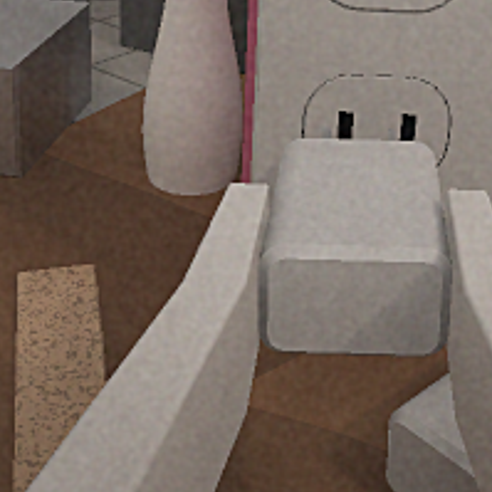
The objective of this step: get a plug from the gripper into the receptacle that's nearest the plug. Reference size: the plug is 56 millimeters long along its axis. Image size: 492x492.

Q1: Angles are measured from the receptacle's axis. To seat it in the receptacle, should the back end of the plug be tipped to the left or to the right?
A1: right
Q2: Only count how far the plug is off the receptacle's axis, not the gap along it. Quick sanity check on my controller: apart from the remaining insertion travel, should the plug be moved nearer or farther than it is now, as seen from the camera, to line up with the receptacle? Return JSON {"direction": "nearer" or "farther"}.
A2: {"direction": "farther"}
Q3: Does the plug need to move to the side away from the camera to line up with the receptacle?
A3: Yes
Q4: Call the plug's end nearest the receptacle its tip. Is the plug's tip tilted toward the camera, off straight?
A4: No.
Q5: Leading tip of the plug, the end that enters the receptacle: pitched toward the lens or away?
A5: Away
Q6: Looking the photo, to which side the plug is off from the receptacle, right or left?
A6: Left
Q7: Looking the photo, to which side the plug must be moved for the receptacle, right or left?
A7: Right
